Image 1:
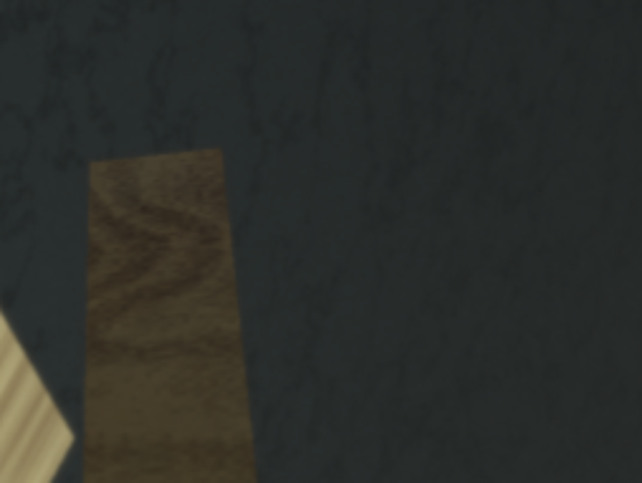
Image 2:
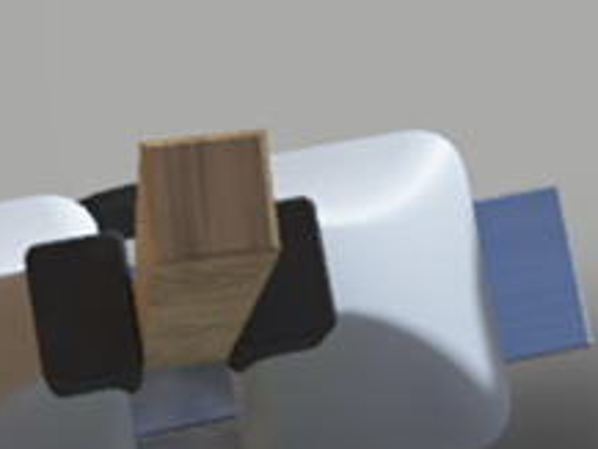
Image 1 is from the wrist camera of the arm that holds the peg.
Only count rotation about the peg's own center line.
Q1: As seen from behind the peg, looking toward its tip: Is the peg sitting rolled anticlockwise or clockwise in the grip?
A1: anticlockwise
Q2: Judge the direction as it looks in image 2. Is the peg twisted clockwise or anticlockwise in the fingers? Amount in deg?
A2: clockwise, 4 degrees
